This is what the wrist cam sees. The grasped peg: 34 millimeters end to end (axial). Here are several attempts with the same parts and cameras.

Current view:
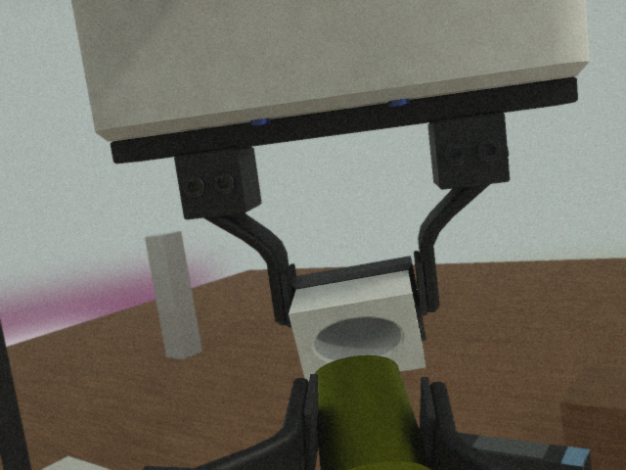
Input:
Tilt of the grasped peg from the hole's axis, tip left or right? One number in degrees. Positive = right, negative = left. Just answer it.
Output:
-9
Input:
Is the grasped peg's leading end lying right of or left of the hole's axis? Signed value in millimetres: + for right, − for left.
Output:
-0.1
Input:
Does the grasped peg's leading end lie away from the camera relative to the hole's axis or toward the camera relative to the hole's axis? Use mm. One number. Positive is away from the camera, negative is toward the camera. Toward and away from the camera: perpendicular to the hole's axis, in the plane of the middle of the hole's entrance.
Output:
2.7
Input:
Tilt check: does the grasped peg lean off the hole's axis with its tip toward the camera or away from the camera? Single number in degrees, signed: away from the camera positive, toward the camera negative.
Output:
-4
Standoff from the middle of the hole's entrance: 11.5 mm

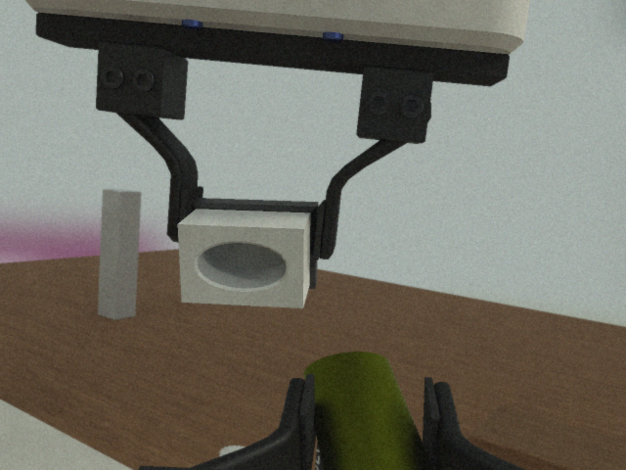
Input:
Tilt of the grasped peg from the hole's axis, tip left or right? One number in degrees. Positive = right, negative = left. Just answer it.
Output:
-17
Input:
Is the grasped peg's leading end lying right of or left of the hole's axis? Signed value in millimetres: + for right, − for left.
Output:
31.3
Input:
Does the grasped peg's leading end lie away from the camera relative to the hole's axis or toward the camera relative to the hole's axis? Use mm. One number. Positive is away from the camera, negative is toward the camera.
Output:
11.9
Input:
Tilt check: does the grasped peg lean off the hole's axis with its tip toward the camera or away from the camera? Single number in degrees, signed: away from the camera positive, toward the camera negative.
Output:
-7
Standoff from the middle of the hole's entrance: 11.7 mm

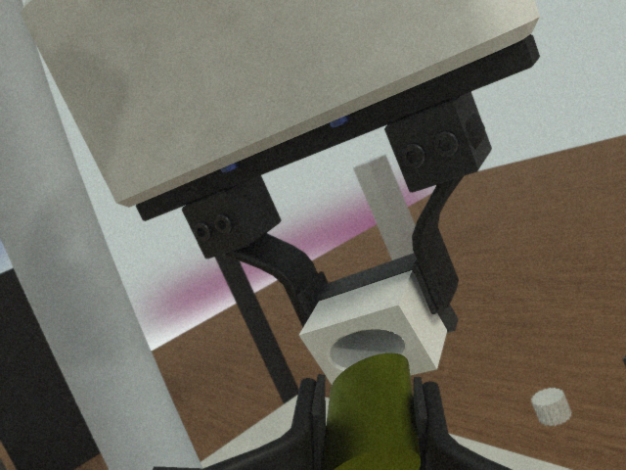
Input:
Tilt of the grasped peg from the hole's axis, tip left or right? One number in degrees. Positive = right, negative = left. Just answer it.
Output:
-11
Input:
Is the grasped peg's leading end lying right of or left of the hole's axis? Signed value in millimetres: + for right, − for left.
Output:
3.2
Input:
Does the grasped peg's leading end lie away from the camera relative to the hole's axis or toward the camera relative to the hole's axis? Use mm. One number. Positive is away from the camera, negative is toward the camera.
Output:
-5.8
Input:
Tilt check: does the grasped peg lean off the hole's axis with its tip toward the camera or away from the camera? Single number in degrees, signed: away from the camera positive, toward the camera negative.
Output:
16
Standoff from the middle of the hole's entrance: 13.9 mm

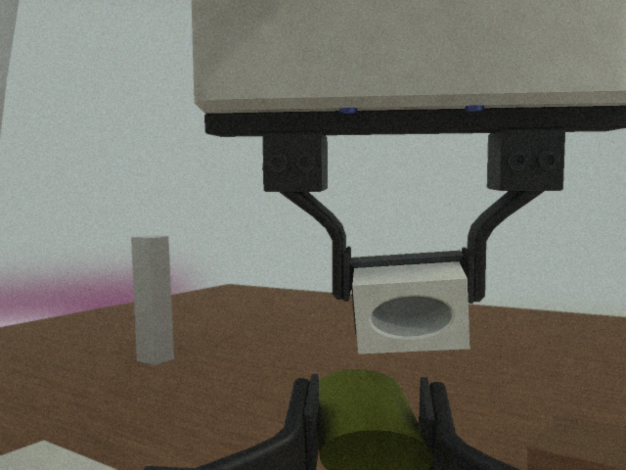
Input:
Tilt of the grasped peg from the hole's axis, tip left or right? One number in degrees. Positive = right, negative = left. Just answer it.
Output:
-7
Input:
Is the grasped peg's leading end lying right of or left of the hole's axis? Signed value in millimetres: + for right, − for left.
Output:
-14.2
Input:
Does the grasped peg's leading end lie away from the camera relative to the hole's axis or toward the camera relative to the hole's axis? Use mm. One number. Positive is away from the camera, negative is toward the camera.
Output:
5.9
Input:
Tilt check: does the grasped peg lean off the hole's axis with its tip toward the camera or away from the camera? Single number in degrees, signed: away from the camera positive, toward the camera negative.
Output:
9
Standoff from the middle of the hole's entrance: 28.8 mm

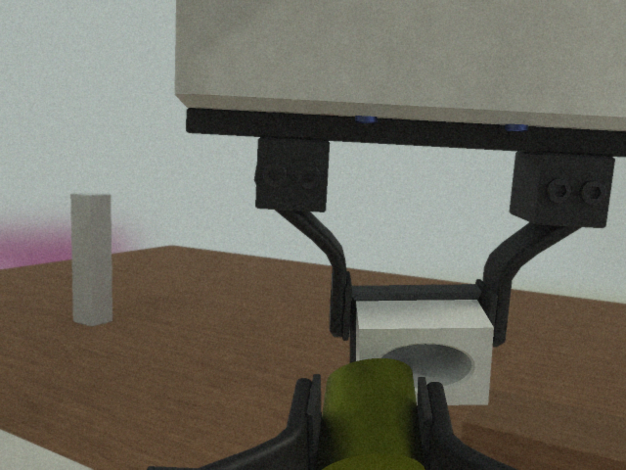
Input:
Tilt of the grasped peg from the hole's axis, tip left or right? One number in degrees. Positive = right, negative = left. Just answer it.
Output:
4
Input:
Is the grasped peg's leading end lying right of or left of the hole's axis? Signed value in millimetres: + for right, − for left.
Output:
-13.3
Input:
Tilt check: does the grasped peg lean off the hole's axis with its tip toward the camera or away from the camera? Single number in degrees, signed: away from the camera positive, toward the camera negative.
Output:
1
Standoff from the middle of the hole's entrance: 2.3 mm

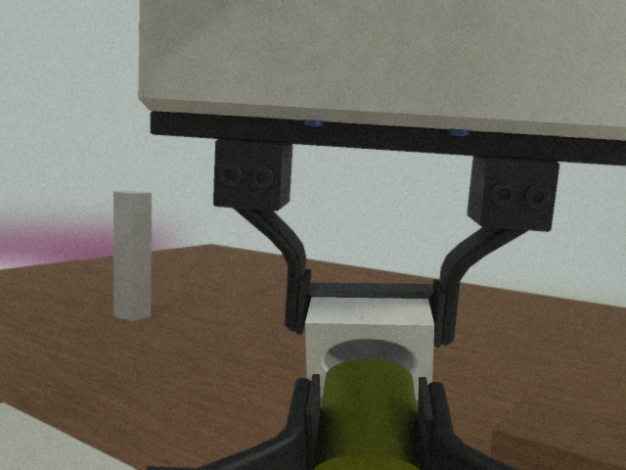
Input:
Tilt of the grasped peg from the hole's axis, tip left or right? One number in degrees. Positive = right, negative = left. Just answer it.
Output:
0
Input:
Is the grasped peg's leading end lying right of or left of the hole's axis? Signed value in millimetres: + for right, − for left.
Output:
0.0
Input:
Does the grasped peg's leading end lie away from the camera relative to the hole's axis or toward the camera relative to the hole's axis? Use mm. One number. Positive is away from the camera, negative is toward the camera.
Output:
0.0
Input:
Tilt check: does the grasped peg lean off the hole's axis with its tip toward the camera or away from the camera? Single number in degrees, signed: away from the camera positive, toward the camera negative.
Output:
0
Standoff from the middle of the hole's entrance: 7.4 mm

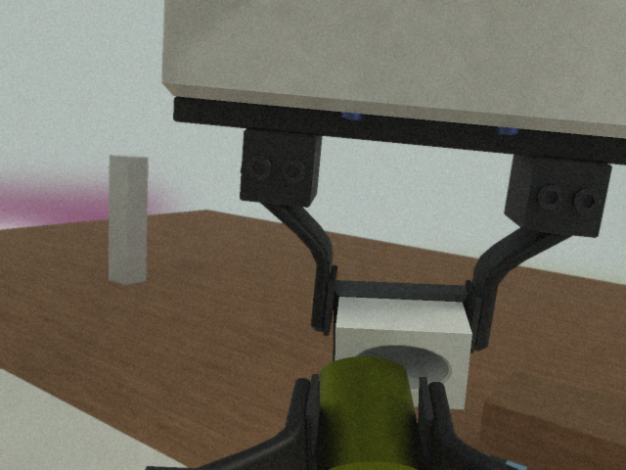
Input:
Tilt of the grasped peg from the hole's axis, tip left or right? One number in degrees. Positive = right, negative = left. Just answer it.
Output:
-4
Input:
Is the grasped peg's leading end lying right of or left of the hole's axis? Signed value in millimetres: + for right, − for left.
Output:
-8.8
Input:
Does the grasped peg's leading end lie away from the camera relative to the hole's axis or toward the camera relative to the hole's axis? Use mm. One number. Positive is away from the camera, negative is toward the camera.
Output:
0.2
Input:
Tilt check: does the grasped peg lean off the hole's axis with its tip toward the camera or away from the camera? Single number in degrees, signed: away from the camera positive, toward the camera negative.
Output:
-1
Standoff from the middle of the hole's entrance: 1.9 mm

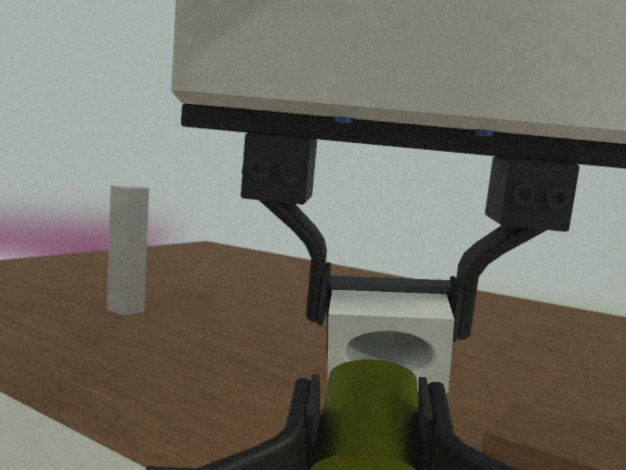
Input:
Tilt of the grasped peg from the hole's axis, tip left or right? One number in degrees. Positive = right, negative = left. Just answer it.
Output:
2
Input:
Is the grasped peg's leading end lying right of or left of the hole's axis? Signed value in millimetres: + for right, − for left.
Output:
-4.2
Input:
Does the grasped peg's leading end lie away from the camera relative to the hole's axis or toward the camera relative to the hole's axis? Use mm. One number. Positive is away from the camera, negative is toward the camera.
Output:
-0.3
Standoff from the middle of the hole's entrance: 12.4 mm
